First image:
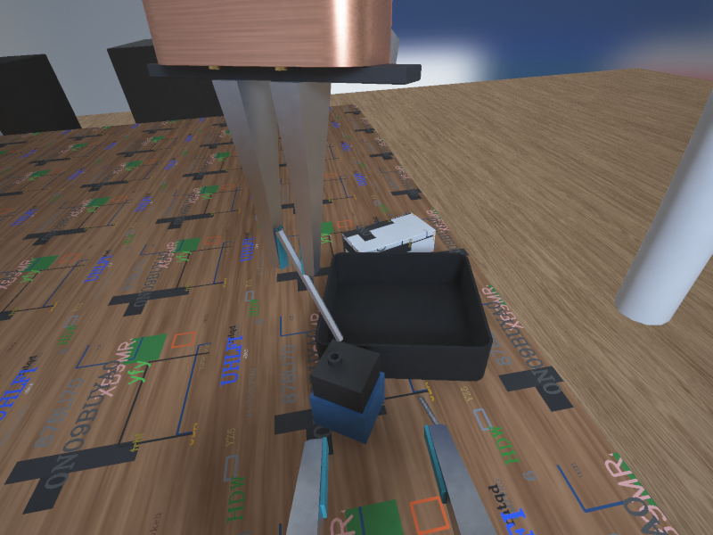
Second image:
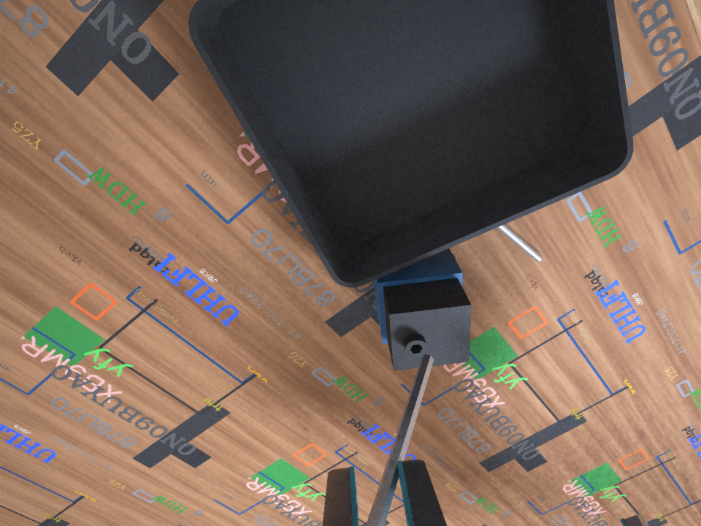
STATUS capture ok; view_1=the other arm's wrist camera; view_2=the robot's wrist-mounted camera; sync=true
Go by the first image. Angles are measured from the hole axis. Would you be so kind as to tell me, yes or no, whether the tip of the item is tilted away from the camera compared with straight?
No
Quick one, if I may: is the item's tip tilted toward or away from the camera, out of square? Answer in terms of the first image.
Toward
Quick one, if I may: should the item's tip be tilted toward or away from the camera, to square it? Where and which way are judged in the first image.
Away
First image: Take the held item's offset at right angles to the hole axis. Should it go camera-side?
Yes.
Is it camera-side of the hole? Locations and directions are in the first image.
No.
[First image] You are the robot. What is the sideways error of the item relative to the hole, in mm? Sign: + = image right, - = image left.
+5.2 mm
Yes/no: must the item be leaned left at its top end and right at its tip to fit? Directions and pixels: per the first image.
no
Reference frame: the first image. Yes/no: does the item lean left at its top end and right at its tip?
yes
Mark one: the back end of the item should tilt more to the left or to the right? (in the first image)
right
